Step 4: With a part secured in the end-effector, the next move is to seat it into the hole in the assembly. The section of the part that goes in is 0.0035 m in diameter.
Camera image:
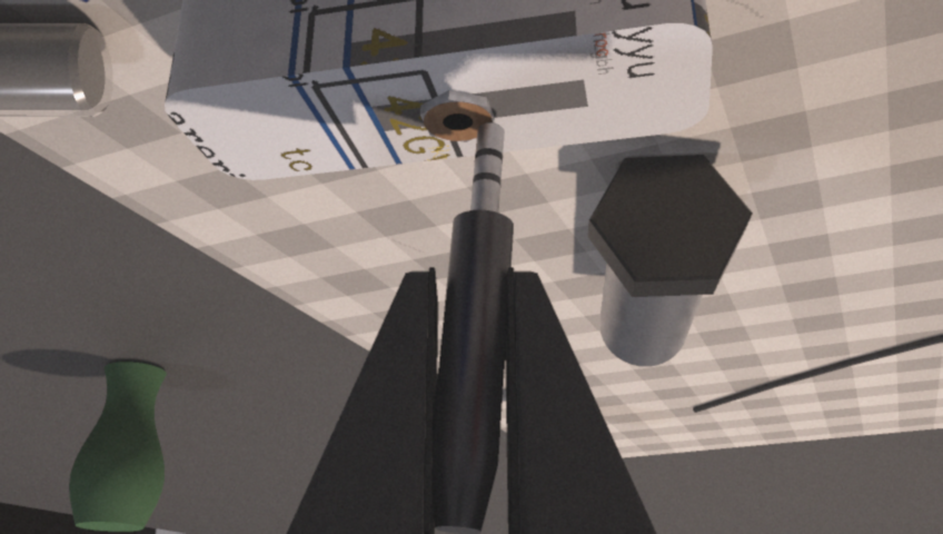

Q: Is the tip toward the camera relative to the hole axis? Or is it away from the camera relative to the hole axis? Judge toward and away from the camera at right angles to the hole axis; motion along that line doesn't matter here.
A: Away
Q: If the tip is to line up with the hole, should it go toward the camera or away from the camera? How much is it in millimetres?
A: Toward, 1.0 mm
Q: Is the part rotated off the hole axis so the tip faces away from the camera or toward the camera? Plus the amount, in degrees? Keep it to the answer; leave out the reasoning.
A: 0°
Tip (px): (491, 127)
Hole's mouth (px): (457, 121)
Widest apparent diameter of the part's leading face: 19 px
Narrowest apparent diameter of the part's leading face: 11 px
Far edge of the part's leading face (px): (491, 132)
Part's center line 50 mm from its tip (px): (458, 530)
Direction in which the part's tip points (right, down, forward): [0.08, -0.90, 0.42]
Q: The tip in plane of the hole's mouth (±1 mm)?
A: Yes
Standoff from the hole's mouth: 0.2 mm
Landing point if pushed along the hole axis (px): (491, 126)
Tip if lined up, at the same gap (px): (457, 123)
